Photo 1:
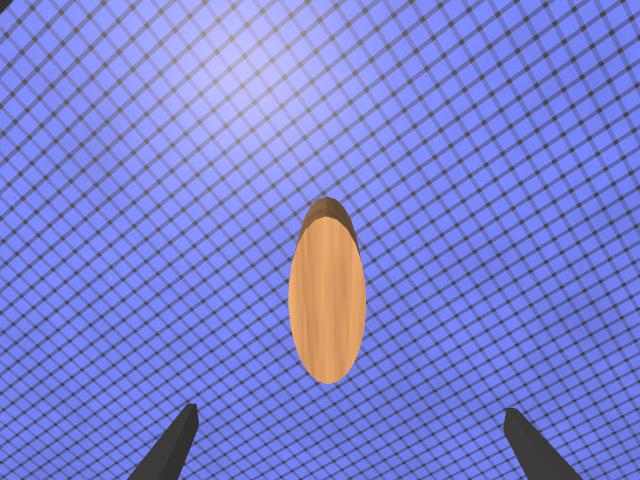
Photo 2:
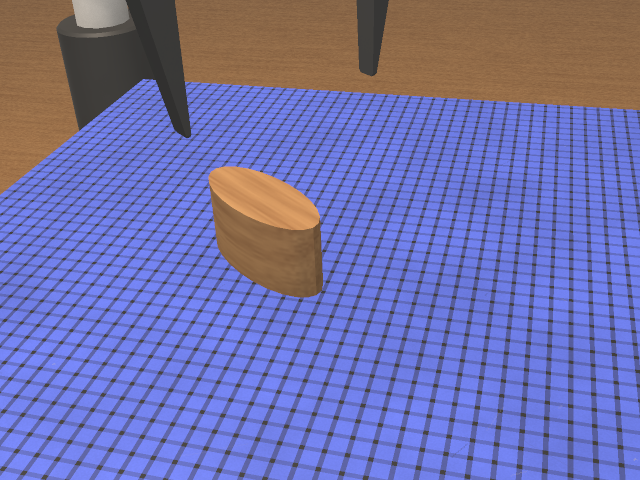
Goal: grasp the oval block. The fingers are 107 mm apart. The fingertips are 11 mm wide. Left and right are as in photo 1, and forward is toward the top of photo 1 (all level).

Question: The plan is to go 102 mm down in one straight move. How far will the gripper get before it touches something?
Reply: About 96 mm
